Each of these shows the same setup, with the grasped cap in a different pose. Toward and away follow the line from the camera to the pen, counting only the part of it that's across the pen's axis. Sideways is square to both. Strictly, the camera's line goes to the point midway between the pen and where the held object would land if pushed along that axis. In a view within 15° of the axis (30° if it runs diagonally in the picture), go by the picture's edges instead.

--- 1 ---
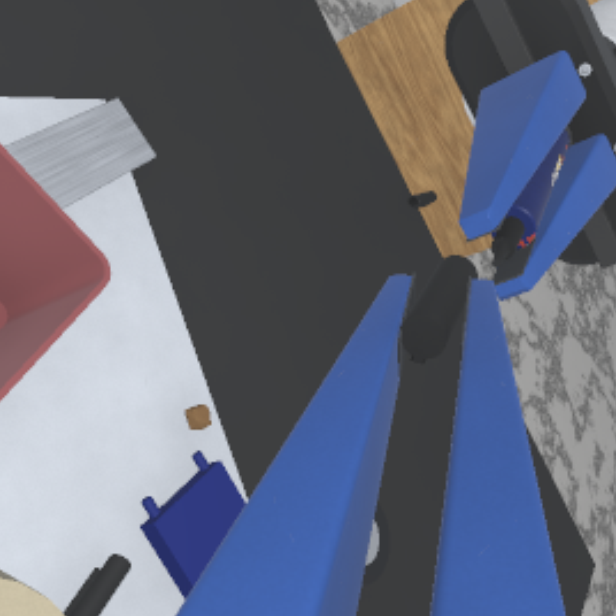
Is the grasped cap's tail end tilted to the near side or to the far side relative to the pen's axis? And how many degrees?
0°
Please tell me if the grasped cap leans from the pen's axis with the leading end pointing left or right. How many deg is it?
0°
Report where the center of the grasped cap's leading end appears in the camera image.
(457, 273)
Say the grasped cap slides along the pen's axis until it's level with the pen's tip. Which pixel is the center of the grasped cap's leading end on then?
(467, 255)

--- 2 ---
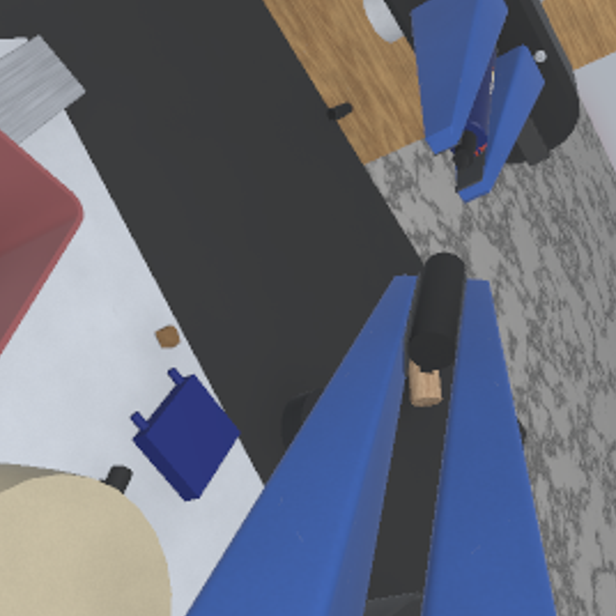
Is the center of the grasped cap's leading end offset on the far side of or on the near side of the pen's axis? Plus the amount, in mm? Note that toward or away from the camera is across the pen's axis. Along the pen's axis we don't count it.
0.0 mm
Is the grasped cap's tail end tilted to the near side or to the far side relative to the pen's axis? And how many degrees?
0°
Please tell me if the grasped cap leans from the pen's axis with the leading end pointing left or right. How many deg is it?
0°
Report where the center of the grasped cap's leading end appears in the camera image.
(445, 269)
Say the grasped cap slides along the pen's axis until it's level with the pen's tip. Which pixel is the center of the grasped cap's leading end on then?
(461, 172)

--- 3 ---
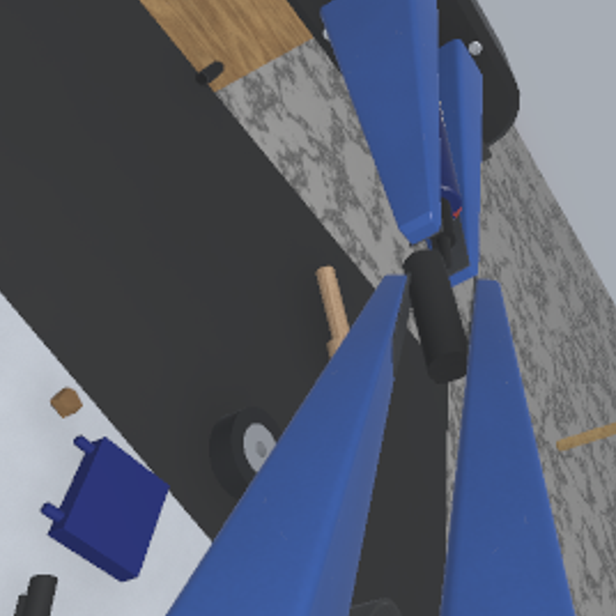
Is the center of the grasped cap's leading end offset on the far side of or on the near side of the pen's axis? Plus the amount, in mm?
4.1 mm to the near side
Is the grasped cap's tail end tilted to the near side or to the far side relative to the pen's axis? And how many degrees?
5° to the far side
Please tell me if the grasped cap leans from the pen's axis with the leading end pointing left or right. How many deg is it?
5° left
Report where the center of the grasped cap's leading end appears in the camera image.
(423, 263)
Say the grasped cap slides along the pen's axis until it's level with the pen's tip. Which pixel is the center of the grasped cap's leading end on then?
(422, 256)

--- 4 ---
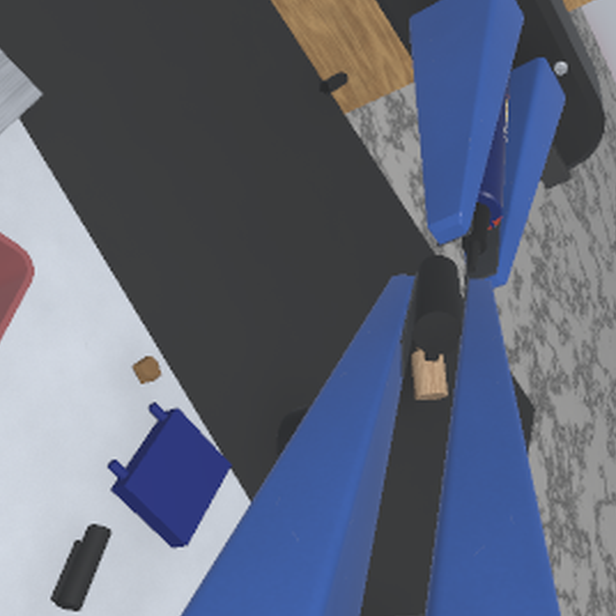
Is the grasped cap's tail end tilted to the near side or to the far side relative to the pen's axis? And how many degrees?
16° to the near side
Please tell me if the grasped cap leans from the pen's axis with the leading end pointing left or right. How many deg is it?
4° left
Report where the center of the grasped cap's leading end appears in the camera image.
(438, 273)
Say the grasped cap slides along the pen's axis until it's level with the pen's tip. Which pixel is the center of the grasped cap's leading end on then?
(439, 265)

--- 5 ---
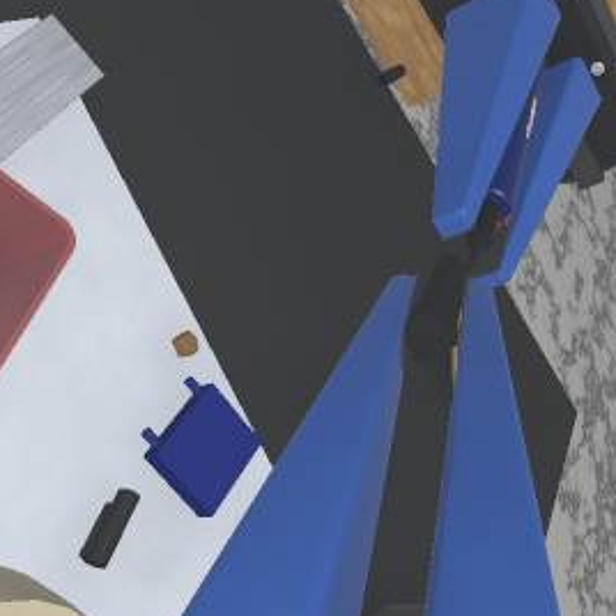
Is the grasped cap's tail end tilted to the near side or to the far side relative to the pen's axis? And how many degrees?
15° to the near side
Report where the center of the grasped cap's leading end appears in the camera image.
(451, 273)
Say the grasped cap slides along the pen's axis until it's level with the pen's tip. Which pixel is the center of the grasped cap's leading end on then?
(455, 260)

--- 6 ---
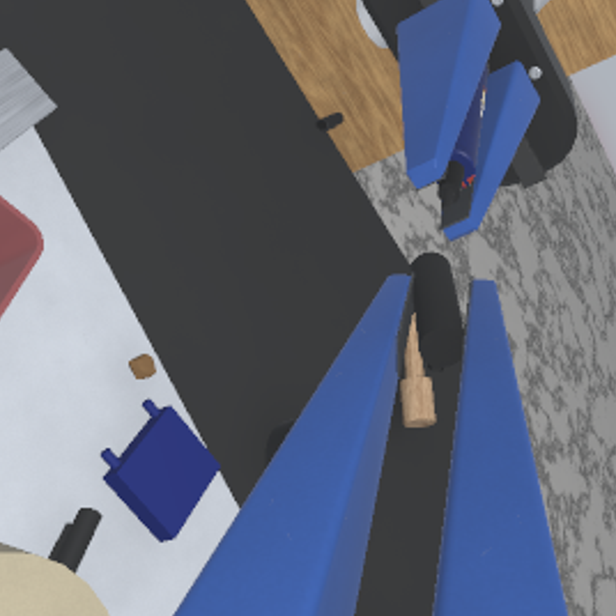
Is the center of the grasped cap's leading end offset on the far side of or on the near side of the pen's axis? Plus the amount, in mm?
1.2 mm to the far side
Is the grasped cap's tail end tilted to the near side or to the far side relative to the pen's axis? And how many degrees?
4° to the near side
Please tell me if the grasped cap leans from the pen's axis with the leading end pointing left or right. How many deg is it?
10° left
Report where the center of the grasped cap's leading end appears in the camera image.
(430, 269)
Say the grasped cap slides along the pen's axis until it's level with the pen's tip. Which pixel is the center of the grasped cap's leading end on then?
(441, 212)

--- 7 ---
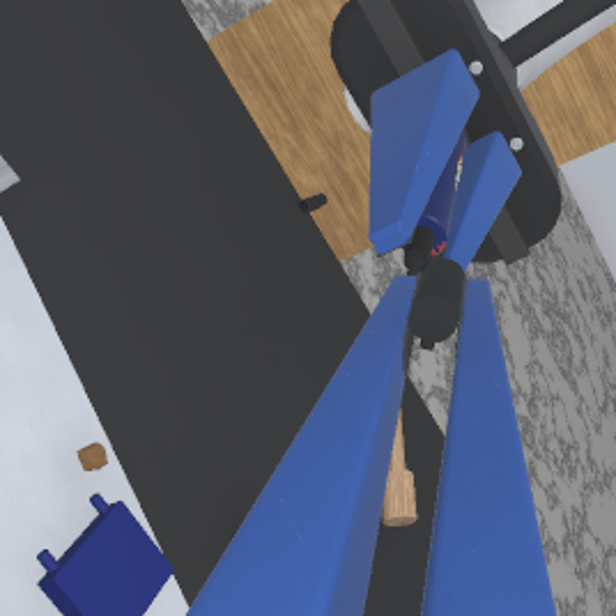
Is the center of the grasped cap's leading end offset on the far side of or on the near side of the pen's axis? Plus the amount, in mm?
2.5 mm to the near side
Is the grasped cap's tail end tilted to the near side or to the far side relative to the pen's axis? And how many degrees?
11° to the near side
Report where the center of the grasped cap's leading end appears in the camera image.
(444, 278)
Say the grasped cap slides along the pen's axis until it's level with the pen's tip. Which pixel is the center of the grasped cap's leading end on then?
(445, 276)

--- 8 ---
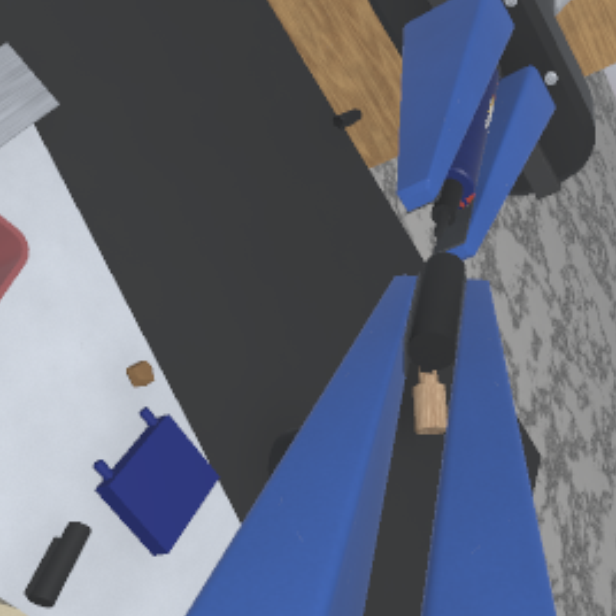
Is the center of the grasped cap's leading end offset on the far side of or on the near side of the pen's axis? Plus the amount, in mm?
3.0 mm to the far side
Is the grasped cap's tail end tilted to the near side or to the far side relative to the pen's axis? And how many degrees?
1° to the near side
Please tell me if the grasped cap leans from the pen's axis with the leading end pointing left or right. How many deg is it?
2° left
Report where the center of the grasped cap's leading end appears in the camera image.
(445, 269)
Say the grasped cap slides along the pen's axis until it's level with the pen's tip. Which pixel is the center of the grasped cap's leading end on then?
(450, 248)
